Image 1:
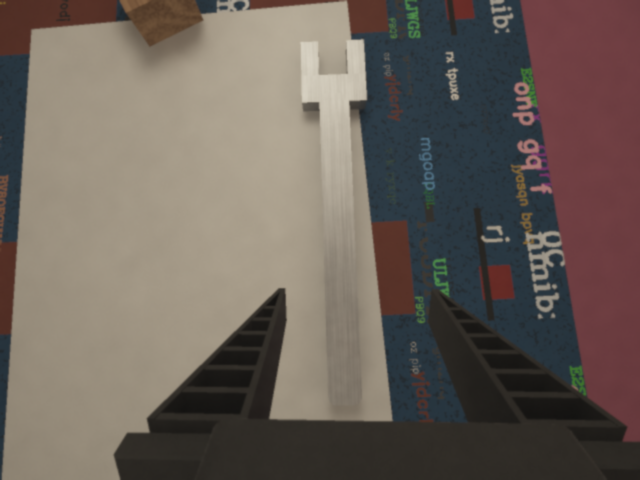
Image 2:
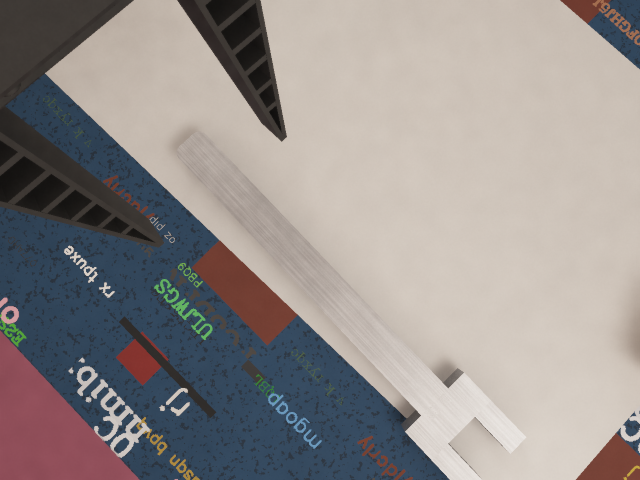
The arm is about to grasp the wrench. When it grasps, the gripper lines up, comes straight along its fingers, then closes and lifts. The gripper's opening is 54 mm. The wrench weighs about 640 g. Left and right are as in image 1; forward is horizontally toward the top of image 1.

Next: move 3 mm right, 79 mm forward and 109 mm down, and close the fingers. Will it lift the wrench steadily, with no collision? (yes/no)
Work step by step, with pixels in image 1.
Open fingertips: (310, 191) and (386, 191)
Their height above the table: 10 mm
Way in: clear.
The fingers overlap it by 7 mm from their tips.
Width at the pads: 21 mm
Once gripped, the pads press on it head-on.
Weight: about 640 g
Center of mass: (337, 192)
The pads can hold that.
Answer: yes

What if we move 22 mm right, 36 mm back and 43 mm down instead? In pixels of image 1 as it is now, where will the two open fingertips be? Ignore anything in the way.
(342, 382) and (456, 383)

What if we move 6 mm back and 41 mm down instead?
(295, 317) and (407, 318)
